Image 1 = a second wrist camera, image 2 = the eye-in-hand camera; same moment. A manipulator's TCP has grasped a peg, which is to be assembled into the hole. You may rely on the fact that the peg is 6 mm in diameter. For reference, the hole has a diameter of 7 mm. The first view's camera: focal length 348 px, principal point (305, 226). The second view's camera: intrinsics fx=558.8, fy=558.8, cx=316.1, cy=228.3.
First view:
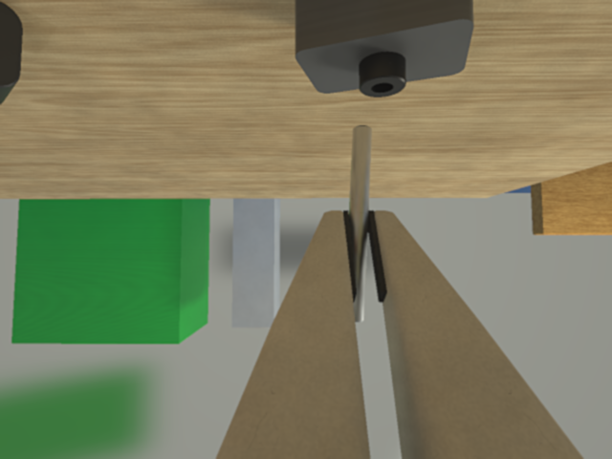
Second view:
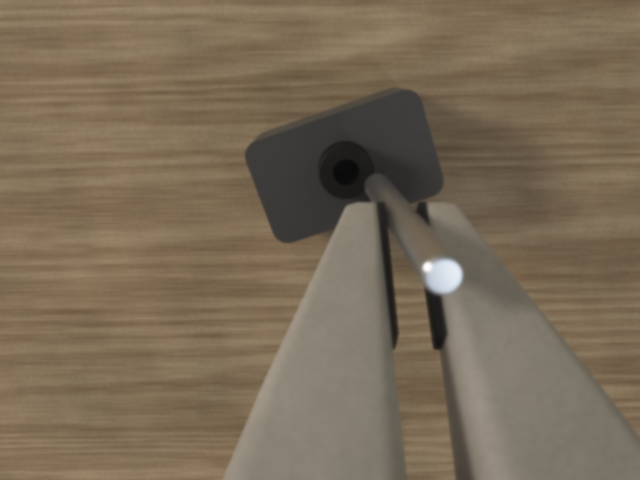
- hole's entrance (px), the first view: (382, 88)
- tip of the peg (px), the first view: (362, 128)
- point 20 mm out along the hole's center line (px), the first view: (383, 149)
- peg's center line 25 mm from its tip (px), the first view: (358, 207)
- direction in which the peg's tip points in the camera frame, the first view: [0.06, -0.99, 0.09]
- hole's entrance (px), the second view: (346, 172)
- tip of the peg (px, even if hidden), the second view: (376, 185)
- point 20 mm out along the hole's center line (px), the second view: (350, 187)
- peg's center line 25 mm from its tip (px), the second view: (396, 212)
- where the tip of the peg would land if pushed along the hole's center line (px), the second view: (371, 175)
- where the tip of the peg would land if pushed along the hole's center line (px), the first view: (361, 86)
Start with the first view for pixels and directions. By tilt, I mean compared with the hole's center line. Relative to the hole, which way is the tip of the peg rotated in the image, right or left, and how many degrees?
Right, 3 degrees
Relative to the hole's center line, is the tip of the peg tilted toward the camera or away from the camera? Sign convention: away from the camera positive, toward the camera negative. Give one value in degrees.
2
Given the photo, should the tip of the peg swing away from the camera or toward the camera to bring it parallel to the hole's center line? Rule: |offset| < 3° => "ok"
ok
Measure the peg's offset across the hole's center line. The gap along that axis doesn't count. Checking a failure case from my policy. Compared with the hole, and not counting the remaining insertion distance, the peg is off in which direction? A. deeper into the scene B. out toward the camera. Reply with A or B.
B
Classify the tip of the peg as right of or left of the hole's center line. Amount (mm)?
6.3 mm left
